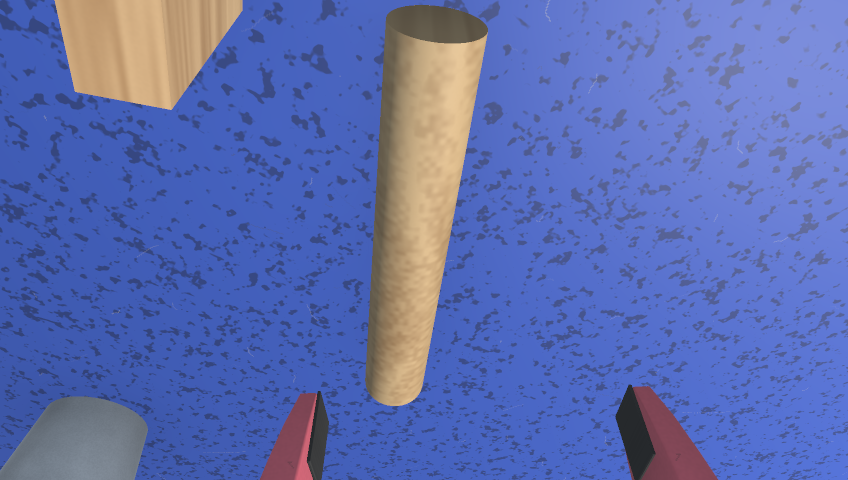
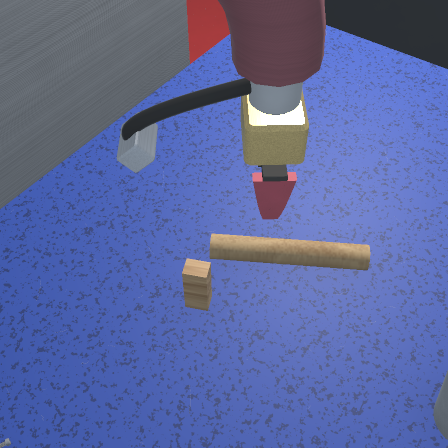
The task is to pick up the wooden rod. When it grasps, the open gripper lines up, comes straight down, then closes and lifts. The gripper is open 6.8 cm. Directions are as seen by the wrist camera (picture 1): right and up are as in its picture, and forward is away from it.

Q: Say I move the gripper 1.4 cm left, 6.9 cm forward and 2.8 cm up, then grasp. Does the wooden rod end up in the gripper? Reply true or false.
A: false

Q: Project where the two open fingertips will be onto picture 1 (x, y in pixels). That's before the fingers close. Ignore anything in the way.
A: (322, 269) and (511, 265)

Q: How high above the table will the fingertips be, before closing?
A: 2.4 cm

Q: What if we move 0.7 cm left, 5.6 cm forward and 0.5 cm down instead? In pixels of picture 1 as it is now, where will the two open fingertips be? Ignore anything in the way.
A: (336, 369) and (539, 365)

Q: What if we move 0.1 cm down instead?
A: (325, 411) and (621, 405)
